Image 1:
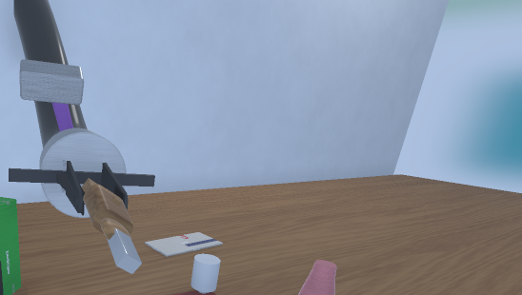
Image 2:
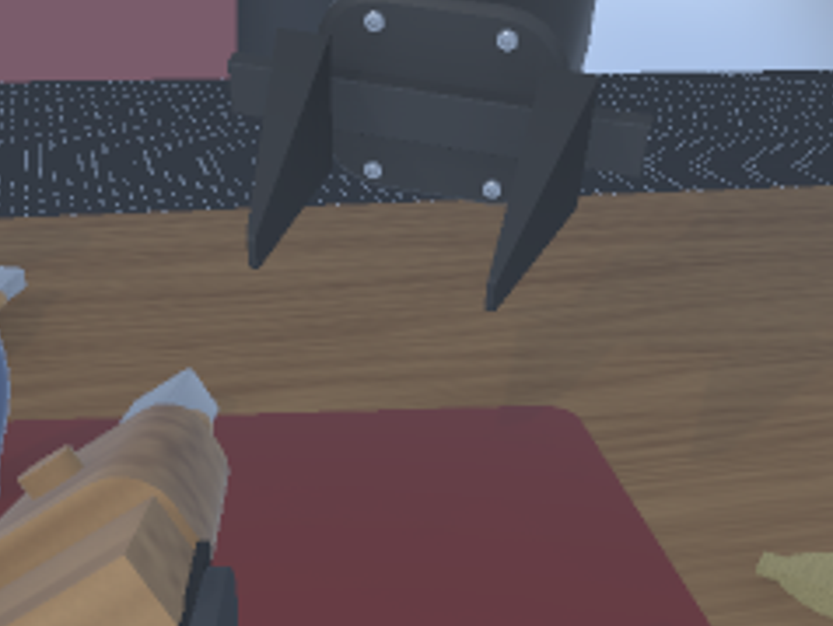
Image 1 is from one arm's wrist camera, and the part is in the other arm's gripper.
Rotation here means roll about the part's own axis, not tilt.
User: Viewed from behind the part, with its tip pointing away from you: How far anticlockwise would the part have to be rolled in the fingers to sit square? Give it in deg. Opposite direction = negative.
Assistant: -31.9
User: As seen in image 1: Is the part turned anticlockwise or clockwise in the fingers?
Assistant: clockwise
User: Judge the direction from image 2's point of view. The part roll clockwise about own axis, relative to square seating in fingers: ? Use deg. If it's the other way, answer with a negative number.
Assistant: -31.9
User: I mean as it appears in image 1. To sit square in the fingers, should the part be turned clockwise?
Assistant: no
